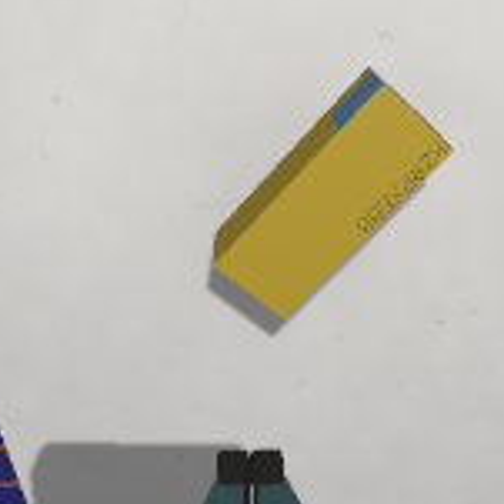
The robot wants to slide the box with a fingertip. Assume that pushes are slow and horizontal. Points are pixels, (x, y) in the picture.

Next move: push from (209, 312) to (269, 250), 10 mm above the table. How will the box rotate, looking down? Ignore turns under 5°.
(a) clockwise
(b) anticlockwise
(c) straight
c
